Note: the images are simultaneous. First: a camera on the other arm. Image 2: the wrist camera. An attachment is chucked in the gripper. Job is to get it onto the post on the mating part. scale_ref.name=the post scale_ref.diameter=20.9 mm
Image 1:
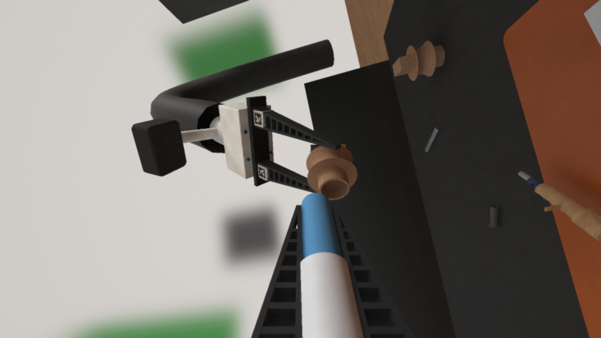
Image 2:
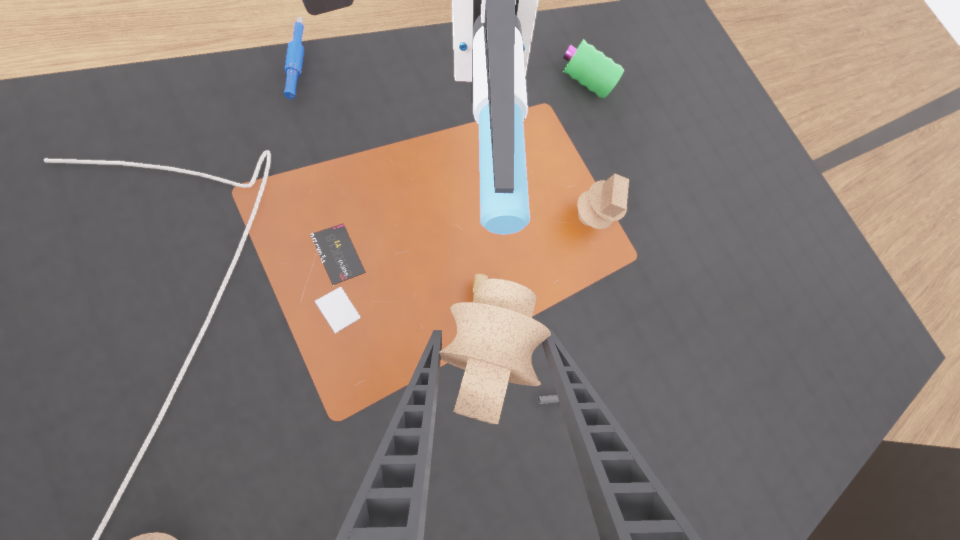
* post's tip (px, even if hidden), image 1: x=315, y=203
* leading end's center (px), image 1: x=334, y=189
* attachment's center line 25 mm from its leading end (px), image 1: x=330, y=169
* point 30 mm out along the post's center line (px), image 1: x=313, y=184
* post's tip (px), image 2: x=505, y=225
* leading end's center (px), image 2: x=507, y=291
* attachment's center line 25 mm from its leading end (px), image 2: x=493, y=345
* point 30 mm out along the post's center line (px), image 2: x=508, y=293
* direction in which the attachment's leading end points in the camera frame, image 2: [0.27, -0.89, 0.38]
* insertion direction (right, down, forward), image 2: [-0.01, -0.93, 0.36]
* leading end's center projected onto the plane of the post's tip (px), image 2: x=505, y=242
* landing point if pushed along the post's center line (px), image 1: x=338, y=205

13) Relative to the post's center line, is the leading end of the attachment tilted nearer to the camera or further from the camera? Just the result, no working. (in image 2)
further

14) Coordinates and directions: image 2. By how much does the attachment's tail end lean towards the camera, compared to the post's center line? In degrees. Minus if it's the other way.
3

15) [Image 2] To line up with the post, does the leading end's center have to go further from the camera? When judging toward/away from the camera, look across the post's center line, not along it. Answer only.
no

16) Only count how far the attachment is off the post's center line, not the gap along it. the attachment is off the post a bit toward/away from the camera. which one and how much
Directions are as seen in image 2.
away, 17.1 mm

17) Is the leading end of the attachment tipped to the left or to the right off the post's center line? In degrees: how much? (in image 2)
16 degrees right

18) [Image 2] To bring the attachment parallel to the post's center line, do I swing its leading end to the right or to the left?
left

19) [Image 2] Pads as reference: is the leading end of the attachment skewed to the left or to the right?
right

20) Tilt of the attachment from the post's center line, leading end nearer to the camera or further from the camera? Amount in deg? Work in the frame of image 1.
16 degrees further
